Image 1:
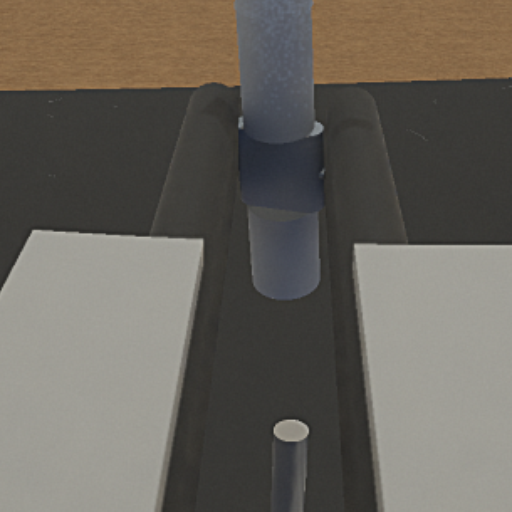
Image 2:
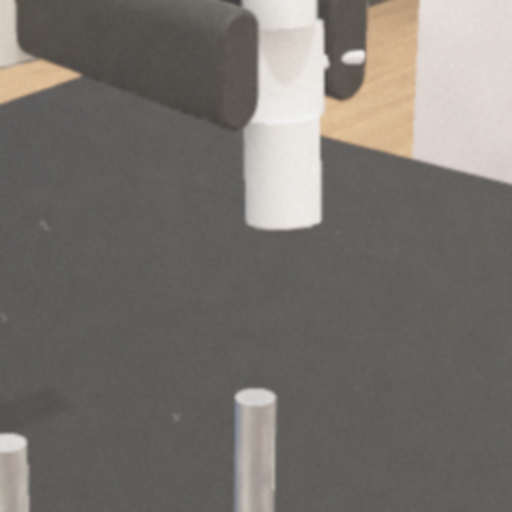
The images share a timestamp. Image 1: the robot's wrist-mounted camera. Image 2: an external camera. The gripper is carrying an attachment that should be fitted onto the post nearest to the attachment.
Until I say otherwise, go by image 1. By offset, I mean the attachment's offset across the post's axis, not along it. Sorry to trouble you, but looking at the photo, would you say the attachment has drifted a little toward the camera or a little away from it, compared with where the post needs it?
away
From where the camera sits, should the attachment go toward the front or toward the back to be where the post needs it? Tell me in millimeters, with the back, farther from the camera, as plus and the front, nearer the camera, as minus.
-3.7 mm
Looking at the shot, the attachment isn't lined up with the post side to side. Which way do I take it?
Right
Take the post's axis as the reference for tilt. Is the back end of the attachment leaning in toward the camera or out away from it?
toward
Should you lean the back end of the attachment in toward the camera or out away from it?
away
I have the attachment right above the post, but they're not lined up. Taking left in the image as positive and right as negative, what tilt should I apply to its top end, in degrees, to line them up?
-4°
